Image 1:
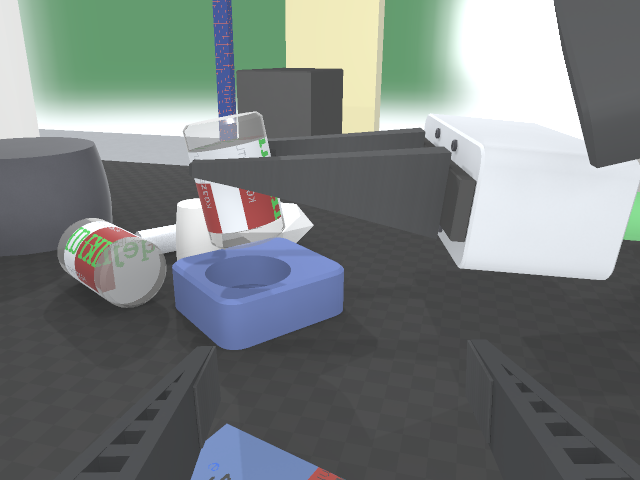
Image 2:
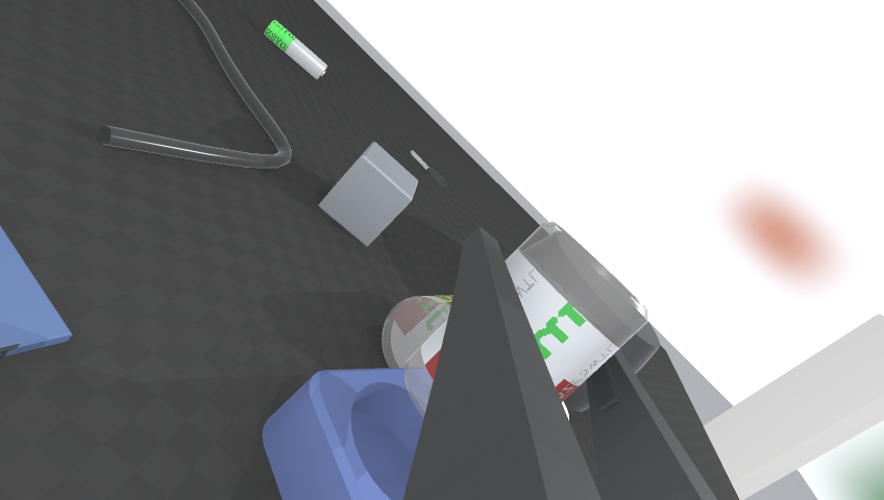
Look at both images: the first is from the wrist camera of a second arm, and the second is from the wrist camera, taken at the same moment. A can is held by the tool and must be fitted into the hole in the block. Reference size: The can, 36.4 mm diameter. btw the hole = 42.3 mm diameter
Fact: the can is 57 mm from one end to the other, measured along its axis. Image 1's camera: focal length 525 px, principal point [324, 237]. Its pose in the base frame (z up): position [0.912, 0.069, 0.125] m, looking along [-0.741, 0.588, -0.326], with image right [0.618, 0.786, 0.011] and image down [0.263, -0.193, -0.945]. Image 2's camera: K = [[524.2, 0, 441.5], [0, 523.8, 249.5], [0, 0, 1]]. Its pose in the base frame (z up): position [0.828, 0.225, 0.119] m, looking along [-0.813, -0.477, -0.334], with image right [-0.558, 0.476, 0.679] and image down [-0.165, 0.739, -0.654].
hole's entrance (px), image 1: [248, 270]
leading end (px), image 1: [249, 237]
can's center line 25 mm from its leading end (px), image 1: [237, 187]
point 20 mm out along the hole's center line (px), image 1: [247, 232]
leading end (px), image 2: [448, 411]
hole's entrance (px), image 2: [409, 444]
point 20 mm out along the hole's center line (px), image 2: [456, 406]
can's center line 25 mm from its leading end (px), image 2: [511, 350]
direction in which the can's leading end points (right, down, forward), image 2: [-0.68, 0.71, 0.15]
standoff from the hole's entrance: 17.8 mm
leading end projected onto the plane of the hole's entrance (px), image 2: [406, 445]
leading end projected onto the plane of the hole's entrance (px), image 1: [250, 271]

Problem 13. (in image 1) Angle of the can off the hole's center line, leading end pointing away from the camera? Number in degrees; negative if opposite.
-3

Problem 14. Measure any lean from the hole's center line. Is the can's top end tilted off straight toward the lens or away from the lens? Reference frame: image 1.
Away from the lens, 3 degrees.

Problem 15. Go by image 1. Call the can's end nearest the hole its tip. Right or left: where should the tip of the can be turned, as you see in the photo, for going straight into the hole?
left

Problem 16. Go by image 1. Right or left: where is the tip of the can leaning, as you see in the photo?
right

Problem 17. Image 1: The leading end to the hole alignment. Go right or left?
left

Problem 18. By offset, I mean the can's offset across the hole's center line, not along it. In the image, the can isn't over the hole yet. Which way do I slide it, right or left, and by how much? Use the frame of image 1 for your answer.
Left, 1.0 mm

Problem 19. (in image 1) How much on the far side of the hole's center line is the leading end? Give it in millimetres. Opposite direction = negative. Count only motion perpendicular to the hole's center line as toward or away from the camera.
-1.3

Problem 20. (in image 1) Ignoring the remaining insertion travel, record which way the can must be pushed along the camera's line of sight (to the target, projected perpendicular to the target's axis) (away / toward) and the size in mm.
Away, 1.3 mm
